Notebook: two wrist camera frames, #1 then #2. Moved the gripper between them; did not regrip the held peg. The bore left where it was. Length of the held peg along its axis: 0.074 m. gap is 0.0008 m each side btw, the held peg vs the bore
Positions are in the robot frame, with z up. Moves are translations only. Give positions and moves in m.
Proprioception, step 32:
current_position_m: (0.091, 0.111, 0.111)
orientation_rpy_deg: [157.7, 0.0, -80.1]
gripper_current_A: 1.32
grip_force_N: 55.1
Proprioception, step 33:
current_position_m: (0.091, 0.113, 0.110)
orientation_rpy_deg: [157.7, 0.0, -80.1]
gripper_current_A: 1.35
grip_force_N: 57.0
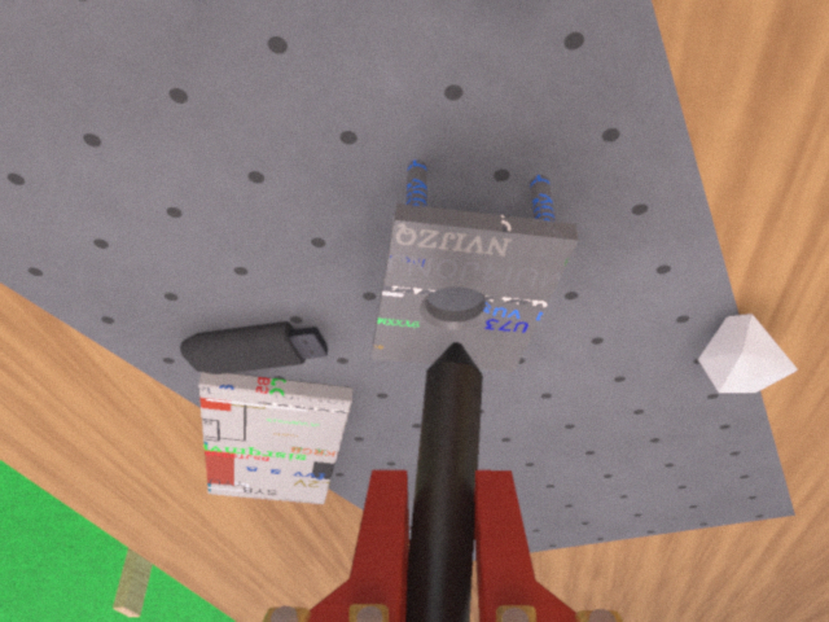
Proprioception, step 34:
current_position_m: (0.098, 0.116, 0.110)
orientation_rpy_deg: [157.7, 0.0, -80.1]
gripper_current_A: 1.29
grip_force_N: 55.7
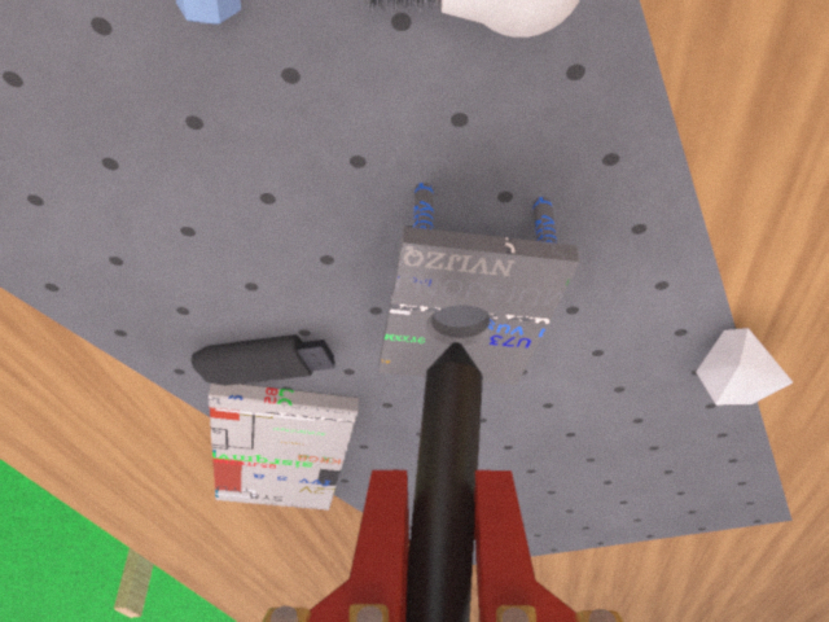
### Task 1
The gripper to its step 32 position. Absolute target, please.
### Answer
(0.091, 0.111, 0.111)
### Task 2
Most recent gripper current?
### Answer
1.29 A
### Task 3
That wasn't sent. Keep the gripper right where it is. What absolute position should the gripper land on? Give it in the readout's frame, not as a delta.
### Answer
(0.098, 0.116, 0.110)
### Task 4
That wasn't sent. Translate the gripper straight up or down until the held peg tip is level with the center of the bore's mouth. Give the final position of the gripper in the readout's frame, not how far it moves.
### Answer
(0.098, 0.116, 0.101)
